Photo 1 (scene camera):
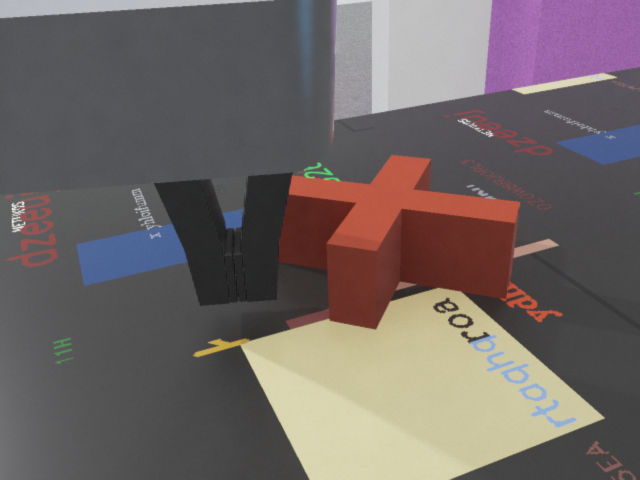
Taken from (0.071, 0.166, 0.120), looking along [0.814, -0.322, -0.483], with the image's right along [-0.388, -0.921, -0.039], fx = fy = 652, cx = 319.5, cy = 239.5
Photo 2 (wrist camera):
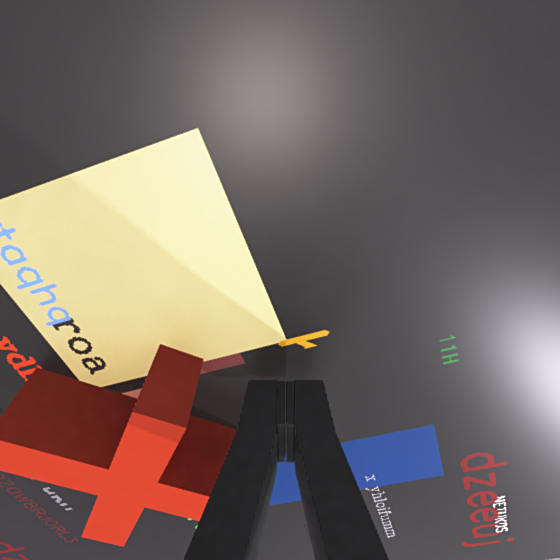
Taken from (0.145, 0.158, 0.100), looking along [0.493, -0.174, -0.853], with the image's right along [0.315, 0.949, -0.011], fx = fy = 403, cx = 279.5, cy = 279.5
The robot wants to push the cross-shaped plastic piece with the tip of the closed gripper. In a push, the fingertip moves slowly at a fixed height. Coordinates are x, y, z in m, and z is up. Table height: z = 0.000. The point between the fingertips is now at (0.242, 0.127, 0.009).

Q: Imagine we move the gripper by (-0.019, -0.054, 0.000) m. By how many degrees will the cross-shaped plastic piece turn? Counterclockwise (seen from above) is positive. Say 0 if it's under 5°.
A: 47

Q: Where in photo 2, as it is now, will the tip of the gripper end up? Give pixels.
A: (110, 396)

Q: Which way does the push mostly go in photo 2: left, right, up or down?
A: left
